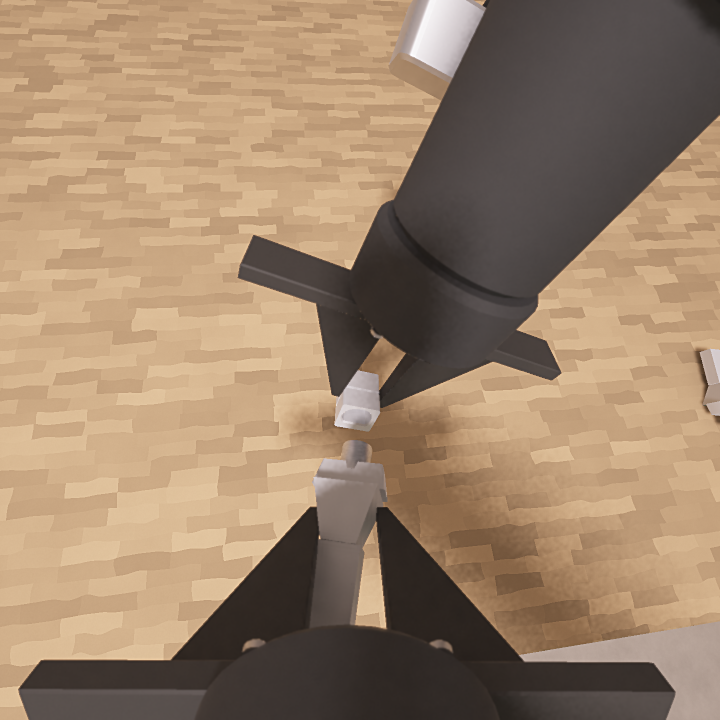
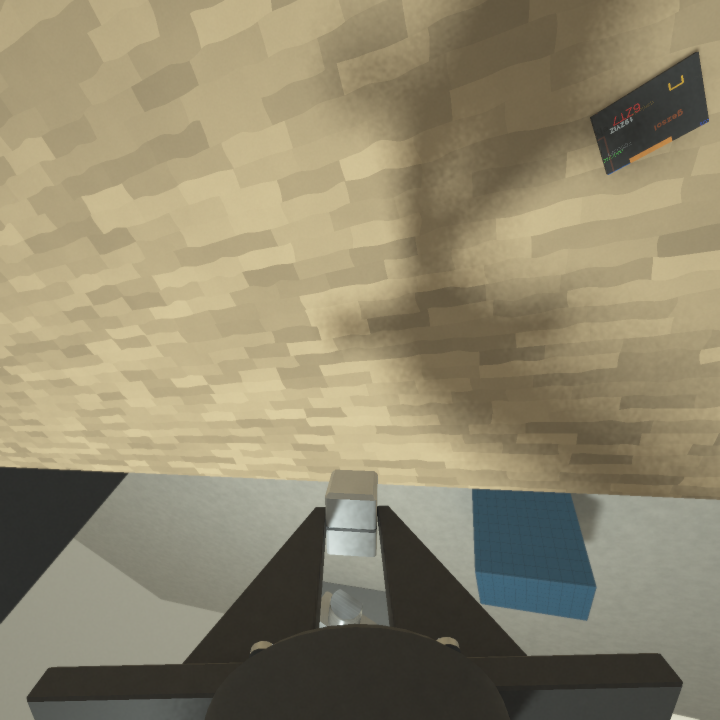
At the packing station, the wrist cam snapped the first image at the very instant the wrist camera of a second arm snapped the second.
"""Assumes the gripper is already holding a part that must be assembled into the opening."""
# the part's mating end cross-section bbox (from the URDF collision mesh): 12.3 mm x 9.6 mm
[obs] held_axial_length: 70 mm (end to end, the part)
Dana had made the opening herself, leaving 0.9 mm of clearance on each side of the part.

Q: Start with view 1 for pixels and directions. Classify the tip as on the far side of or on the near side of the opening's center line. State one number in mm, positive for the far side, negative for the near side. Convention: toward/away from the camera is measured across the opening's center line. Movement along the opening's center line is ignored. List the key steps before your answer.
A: View 1: tip at (357, 446), opening at (356, 418)
View 2: tip at (346, 603), opening at (353, 537)
Let g be the gap along the axis, d the offset away from view 1's camera, and s the offset to the right in view 1
s ≈ 0.6 mm
In view 1 it looks 11.5 mm out along the axis: 0.82 g + 0.57 d = 11.5
In view 2 it looks 21.6 mm out along the axis: 0.77 g - 0.6 d + 0.24 s = 21.6
Solving: g = 20.5 mm, d = -9.4 mm
=> -9.4
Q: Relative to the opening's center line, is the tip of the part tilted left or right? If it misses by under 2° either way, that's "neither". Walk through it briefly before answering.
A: Tip at (357, 446)
50 mm back along its center line: (333, 589)
If it were straight, that would be at (356, 589)
The difference has a component of 23.5 px left
At about 3.18 px/mm, that's 23.5 / 3.18 = 7.4 mm
Its back end leans asin(7.4 / 50) = 9° that way, so its tip points right
=> Right
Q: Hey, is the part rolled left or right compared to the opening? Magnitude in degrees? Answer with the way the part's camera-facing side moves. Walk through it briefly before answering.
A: Across its tip, its midline runs from (344, 445) to (371, 448)
Matched to the opening, that would run from (344, 443) to (371, 450)
So it's rolled about 24° left
=> Left, 24°
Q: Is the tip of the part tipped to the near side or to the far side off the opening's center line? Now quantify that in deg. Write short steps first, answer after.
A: If it were straight, the part would be seen about 59° from end-on
It's seen about 64° from end-on
Its back end leans 64 - 59 = 5° to the far side, so its tip points to the near side
=> Near side, 5°
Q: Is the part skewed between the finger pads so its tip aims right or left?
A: Right
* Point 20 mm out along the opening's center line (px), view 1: (356, 456)
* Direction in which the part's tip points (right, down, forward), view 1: [0.17, -0.76, 0.63]
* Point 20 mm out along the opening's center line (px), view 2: (354, 581)
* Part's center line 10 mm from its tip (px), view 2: (343, 621)
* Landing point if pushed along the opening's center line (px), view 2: (345, 555)
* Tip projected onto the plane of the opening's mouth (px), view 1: (358, 406)
